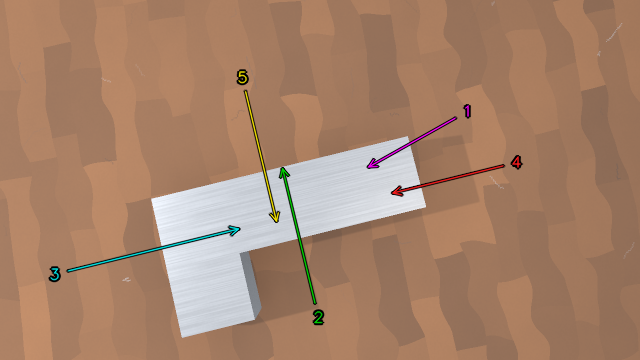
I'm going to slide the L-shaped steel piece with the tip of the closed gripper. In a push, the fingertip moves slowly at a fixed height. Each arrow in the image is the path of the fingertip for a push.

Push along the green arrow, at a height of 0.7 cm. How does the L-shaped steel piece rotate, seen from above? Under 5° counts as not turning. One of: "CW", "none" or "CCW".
CCW
